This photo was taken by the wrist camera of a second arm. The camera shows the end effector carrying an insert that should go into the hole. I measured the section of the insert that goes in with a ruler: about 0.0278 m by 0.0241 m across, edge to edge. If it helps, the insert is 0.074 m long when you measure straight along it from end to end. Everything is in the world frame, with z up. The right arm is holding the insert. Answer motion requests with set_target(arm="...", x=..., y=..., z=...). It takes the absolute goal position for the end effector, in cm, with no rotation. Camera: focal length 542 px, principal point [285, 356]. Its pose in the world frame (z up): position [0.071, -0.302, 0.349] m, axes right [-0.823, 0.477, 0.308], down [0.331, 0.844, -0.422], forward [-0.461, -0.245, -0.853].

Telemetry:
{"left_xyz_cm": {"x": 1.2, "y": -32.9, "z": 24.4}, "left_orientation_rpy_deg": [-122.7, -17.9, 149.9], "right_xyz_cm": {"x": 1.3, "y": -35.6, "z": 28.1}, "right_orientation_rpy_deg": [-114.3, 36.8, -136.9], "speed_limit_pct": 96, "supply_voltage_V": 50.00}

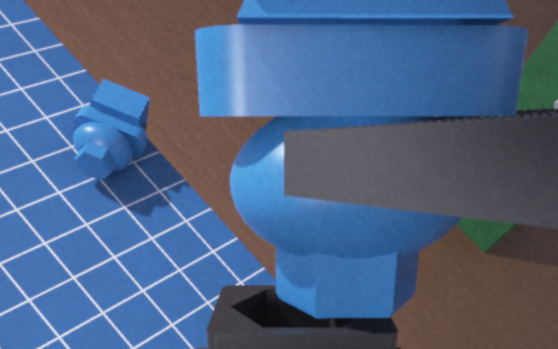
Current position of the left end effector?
{"x": 1.2, "y": -32.9, "z": 24.4}
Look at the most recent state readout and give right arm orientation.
[-114.3, 36.8, -136.9]
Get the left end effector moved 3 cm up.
set_target(arm="left", x=1.2, y=-32.9, z=27.4)
